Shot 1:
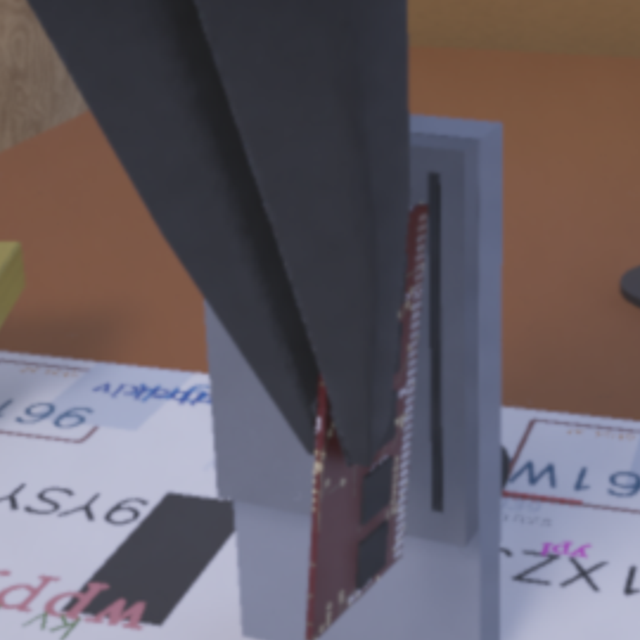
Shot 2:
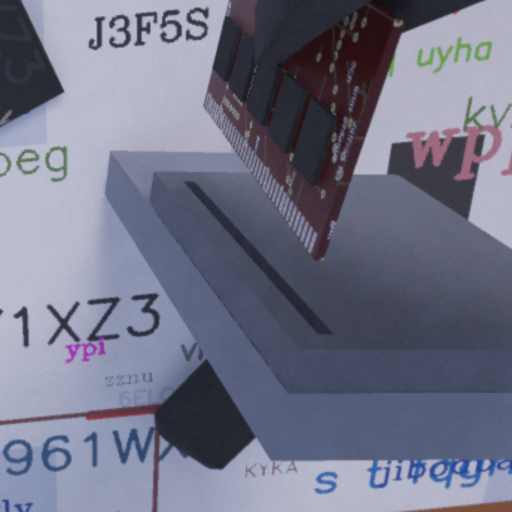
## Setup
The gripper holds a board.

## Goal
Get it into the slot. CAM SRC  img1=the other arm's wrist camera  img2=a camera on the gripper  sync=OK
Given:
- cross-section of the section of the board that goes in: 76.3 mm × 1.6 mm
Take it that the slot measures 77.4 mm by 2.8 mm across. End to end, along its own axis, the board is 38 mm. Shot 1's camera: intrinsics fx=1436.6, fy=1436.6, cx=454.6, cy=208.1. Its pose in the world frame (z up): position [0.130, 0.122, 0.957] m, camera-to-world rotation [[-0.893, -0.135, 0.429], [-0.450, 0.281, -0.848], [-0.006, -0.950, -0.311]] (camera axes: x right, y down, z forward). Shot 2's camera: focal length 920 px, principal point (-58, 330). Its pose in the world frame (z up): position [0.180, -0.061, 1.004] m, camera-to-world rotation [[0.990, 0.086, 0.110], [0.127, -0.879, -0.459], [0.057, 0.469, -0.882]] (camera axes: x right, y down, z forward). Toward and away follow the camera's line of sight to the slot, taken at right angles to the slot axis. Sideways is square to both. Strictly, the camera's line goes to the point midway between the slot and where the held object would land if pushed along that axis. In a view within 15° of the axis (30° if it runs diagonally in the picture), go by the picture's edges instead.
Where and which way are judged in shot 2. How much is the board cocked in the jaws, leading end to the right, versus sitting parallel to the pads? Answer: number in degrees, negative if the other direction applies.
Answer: -5

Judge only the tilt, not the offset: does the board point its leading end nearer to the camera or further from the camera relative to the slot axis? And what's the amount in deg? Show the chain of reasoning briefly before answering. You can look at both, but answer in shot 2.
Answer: Leading end at (252, 170)
20 mm back along its center line: (280, 69)
If it were straight, that would be at (272, 67)
The difference has a component of 1.1 px nearer to the camera
At about 1.05 px/mm, that's 1.1 / 1.05 = 1.0 mm
Its tail end leans asin(1.0 / 20) = 3° that way, so its leading end points further from the camera
So: further, 3 degrees

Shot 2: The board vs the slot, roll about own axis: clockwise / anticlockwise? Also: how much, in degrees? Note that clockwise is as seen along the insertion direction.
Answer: clockwise, 3 degrees

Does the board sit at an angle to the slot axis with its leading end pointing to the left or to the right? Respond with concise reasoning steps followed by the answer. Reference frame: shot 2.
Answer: Leading end at (252, 170)
20 mm back along its center line: (280, 69)
If it were straight, that would be at (272, 67)
The difference has a component of 8.3 px to the right
At about 5.64 px/mm, that's 8.3 / 5.64 = 1.5 mm
Its tail end leans asin(1.5 / 20) = 4° that way, so its leading end points to the left
So: left

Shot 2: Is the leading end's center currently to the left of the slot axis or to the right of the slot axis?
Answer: left

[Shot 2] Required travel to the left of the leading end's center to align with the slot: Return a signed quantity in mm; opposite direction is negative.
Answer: -1.4
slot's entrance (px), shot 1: (435, 348)
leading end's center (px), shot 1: (411, 385)
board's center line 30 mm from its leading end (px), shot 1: (340, 438)
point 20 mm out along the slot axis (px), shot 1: (397, 387)
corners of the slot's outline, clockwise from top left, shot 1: (427, 174), (440, 175), (443, 510), (431, 508)
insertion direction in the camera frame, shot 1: [0.36, -0.29, 0.88]
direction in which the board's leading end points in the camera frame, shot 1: [0.41, -0.21, 0.89]
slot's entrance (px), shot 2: (244, 243)
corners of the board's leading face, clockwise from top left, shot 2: (204, 109), (211, 110), (319, 257), (309, 256)
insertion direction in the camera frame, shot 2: [-0.03, 0.88, 0.47]
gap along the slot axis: 14.7 mm
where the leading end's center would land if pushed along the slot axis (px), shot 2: (238, 240)
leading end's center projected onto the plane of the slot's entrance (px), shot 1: (438, 357)
